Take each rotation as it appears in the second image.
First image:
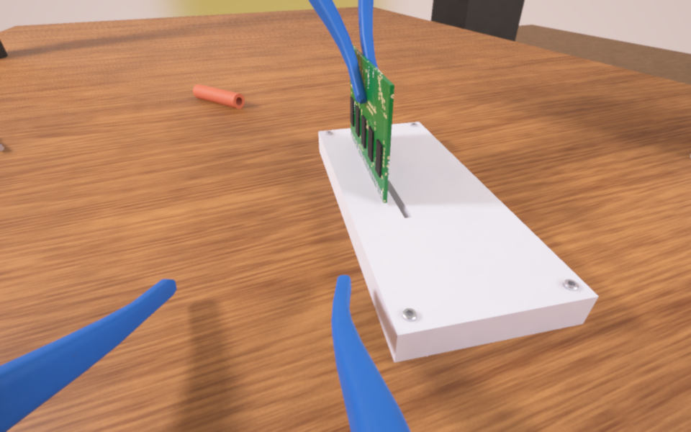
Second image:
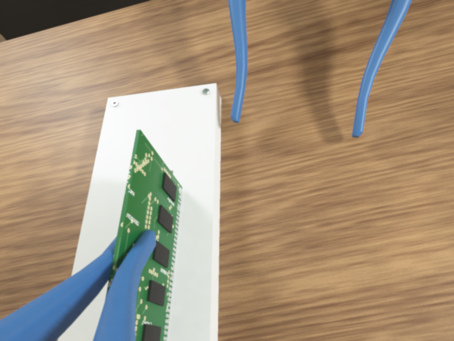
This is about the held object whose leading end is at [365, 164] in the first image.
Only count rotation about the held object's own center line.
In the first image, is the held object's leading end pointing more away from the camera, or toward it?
away
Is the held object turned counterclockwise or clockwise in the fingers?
clockwise
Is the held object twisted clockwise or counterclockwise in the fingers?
clockwise
